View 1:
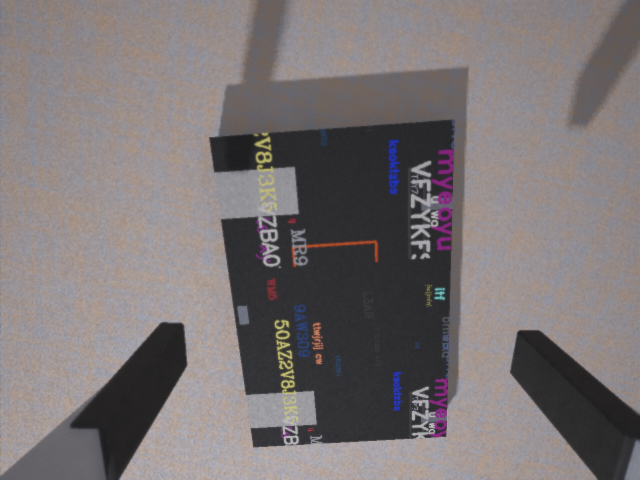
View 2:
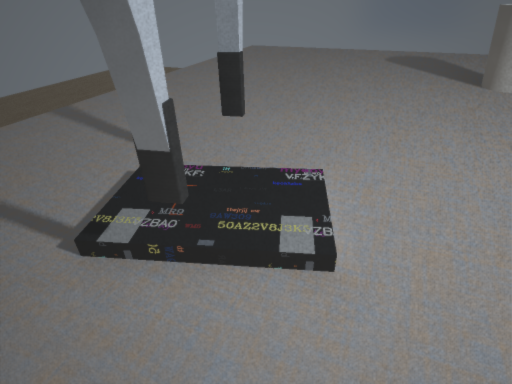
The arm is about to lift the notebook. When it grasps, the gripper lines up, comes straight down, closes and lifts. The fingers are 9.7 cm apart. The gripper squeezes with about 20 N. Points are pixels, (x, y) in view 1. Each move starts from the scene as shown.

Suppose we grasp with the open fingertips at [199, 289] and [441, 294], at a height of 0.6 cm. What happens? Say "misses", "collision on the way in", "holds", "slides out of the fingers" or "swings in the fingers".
collision on the way in

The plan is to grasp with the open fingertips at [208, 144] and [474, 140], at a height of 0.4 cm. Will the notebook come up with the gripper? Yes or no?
Yes

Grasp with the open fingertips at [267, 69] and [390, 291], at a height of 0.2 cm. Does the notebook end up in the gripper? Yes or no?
No

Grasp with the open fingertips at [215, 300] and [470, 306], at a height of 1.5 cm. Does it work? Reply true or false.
false

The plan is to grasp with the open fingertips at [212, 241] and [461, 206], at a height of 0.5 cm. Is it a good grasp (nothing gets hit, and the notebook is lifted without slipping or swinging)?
Yes.

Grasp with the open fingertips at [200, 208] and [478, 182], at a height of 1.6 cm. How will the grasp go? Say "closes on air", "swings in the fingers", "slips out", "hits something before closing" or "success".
closes on air

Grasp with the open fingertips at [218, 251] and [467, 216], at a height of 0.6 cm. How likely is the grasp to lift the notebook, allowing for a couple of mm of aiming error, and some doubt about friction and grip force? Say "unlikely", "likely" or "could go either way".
likely

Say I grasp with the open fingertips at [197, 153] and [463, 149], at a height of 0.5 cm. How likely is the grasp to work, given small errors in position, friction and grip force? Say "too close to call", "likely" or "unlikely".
likely
